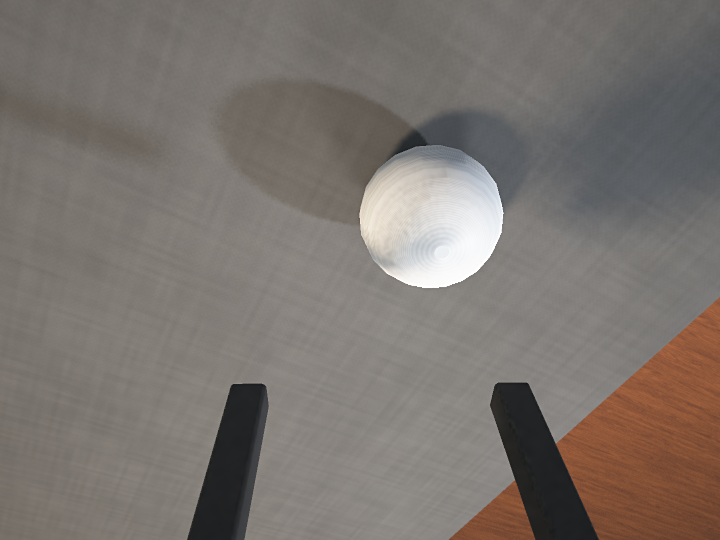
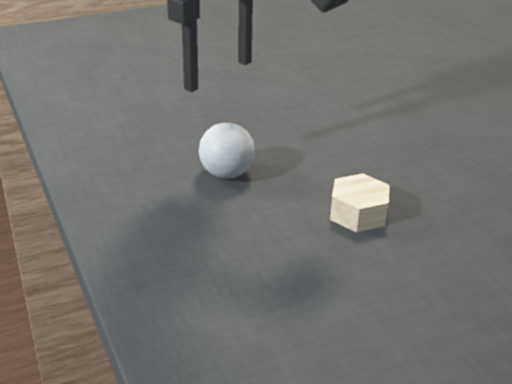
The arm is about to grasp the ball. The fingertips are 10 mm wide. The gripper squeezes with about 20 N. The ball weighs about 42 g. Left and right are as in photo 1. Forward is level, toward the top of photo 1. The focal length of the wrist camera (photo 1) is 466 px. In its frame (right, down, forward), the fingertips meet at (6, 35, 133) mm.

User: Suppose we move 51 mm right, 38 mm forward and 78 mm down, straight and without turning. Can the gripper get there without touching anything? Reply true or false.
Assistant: false
